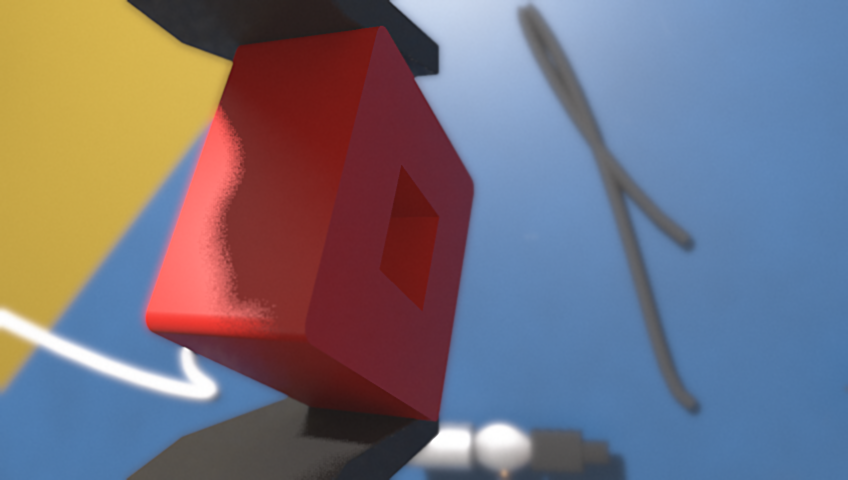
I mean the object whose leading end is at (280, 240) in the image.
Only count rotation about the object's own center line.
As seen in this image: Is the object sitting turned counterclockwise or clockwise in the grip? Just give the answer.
clockwise

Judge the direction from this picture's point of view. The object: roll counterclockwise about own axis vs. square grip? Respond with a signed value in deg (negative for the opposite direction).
-25

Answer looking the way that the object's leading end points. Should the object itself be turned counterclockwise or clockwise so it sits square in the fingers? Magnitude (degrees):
counterclockwise, 25°

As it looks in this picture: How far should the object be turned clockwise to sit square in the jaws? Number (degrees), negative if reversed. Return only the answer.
-25
